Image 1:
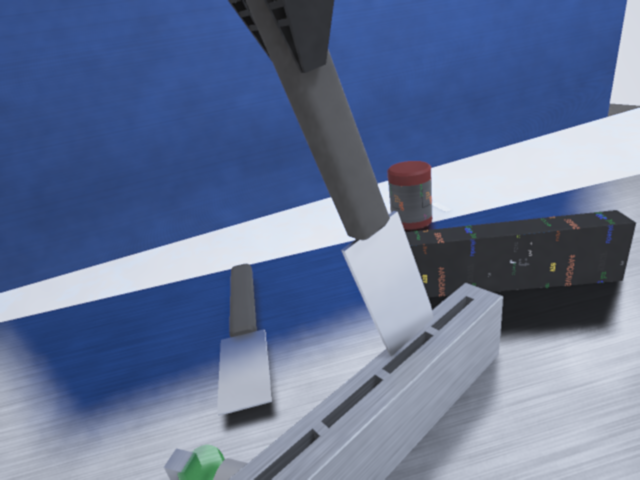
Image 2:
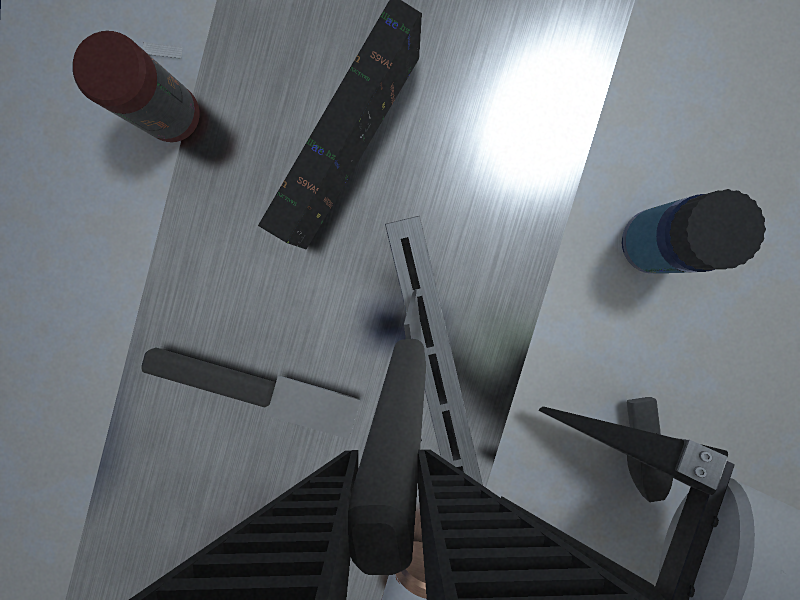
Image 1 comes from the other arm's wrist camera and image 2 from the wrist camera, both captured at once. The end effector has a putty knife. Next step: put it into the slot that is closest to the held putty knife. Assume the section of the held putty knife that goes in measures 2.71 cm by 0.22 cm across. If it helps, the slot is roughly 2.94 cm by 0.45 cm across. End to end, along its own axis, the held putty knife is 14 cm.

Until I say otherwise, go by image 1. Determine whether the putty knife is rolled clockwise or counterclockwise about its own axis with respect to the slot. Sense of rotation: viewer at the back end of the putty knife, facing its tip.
Clockwise
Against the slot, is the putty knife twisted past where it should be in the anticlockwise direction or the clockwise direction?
clockwise
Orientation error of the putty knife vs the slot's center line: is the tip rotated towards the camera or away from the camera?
Away
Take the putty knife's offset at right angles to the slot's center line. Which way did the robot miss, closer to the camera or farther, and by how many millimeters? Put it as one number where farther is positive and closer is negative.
+6.0 mm
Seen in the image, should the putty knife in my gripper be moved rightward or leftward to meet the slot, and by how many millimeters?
Leftward, 2.0 mm
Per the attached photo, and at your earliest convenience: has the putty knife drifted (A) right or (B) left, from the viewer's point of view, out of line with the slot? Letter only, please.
A
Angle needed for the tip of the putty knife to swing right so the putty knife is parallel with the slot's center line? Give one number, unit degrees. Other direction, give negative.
-14
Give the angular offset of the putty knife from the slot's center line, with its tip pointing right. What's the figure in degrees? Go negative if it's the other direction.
14
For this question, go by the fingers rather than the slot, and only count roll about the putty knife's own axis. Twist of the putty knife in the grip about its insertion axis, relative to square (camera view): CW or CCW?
CCW
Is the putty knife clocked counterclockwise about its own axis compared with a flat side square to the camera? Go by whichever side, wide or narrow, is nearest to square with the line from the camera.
Yes
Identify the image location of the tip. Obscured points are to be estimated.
(412, 336)
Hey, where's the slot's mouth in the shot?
(408, 351)
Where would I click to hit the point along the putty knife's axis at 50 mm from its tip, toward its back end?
(375, 242)
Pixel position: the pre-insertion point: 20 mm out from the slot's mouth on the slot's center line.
(406, 313)
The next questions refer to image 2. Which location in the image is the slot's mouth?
(424, 321)
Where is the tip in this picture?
(418, 313)
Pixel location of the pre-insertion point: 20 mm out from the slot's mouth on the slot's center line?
(426, 326)
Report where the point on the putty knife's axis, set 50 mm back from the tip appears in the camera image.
(411, 350)
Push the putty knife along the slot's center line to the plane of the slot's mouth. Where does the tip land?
(417, 312)
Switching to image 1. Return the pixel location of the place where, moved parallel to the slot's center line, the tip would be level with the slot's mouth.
(412, 341)
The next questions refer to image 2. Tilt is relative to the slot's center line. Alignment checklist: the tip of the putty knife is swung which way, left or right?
right
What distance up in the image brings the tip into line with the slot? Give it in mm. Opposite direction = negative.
-5.2
